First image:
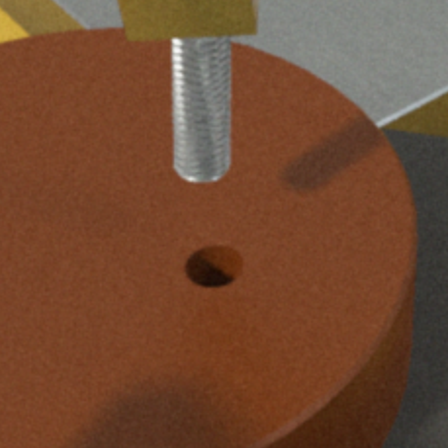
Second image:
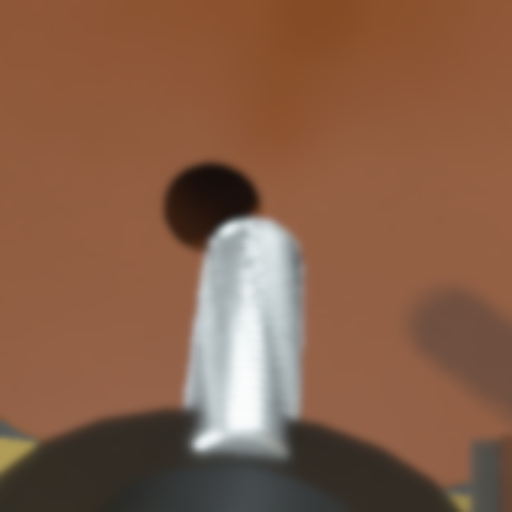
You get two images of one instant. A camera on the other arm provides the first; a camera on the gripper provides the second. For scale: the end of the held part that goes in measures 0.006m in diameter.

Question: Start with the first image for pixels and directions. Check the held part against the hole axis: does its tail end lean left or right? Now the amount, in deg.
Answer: Right, 4°
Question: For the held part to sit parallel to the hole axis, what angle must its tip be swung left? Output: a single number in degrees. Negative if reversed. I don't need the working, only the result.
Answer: -4
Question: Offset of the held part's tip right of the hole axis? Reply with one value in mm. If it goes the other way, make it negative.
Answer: -0.3
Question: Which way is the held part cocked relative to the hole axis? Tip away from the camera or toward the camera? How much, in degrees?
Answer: Toward, 1°
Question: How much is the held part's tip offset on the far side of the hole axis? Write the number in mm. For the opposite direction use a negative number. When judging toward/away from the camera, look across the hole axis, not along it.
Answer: 3.8
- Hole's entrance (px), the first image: x=214, y=266
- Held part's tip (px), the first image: x=202, y=166
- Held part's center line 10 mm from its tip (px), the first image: x=201, y=91
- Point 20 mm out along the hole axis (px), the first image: x=201, y=127
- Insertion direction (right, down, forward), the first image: [-0.01, 0.76, 0.65]
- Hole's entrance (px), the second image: x=212, y=208
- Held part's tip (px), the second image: x=254, y=261
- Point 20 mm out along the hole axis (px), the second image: x=177, y=339
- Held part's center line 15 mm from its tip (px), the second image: x=244, y=390
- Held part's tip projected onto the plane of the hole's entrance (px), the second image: x=267, y=192
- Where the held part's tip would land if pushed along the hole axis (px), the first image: x=209, y=242
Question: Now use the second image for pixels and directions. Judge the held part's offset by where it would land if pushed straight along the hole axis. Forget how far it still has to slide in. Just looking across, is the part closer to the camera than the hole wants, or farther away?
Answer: closer
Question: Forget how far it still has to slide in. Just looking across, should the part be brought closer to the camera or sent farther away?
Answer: farther away
